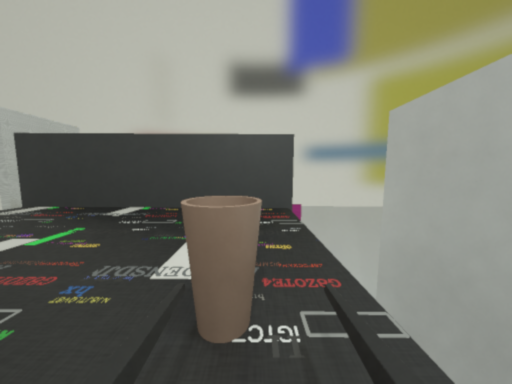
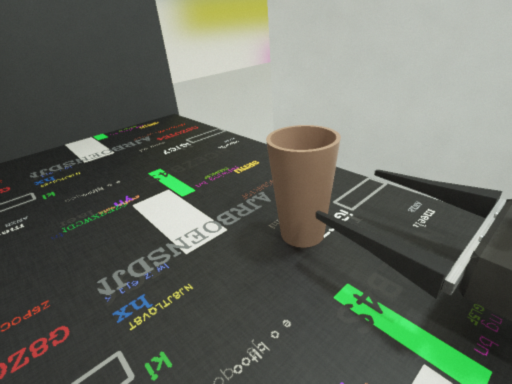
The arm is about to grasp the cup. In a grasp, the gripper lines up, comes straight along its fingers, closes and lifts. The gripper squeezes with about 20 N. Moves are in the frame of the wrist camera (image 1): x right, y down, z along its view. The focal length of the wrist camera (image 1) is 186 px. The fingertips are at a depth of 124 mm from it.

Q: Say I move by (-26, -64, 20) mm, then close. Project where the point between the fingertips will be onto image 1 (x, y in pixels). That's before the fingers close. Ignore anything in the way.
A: (220, 192)

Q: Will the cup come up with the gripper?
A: No

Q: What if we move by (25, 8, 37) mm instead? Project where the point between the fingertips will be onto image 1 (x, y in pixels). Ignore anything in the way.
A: (284, 274)

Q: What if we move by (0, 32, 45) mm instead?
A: (255, 296)

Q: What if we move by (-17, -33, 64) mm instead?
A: (238, 222)

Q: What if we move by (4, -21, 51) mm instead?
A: (259, 237)

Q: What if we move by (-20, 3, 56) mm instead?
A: (234, 261)

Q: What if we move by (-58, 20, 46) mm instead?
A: (191, 282)

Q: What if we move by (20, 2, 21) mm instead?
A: (281, 276)

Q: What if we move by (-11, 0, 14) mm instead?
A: (240, 278)
